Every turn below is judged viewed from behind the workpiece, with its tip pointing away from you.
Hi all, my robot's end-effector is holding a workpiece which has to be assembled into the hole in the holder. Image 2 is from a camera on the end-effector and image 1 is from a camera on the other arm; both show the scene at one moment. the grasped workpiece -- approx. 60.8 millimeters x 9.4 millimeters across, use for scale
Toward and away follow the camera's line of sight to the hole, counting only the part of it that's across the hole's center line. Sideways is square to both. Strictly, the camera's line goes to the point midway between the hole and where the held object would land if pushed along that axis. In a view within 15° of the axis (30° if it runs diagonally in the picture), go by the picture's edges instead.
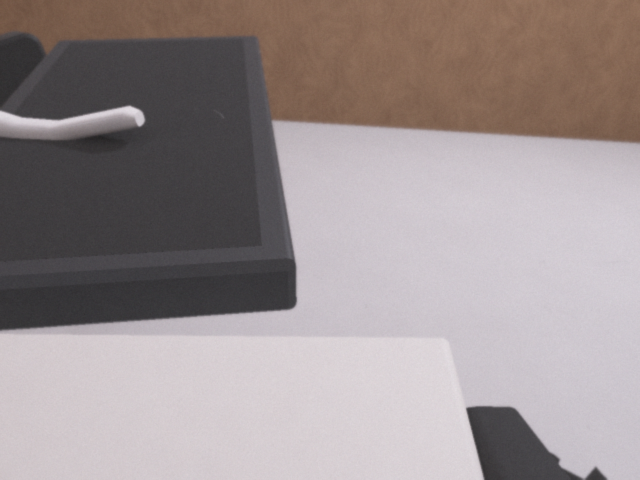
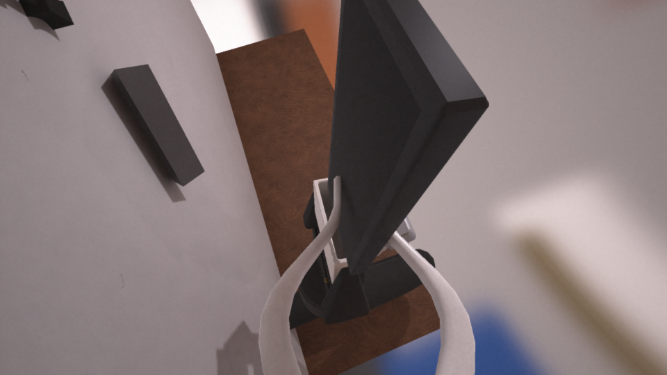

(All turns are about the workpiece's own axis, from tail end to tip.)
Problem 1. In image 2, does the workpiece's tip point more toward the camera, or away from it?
away
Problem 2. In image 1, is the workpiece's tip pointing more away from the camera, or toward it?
toward
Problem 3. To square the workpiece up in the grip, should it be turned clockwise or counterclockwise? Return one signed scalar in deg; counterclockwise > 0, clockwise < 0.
-13
